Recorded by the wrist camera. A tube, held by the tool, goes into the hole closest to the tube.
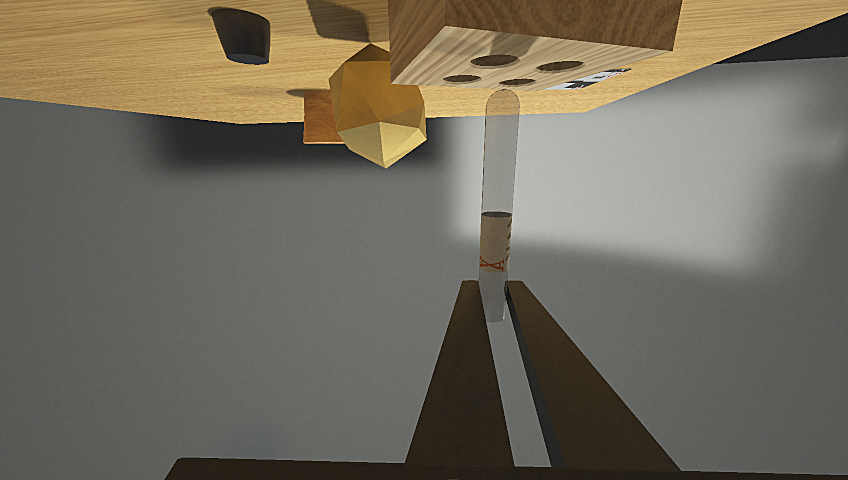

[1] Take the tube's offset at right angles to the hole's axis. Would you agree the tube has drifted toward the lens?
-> Yes

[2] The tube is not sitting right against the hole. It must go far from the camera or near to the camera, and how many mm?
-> Far from the camera, by 2.5 mm.

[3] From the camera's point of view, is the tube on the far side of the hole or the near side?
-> The near side

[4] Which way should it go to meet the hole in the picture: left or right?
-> Left

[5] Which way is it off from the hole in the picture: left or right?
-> Right
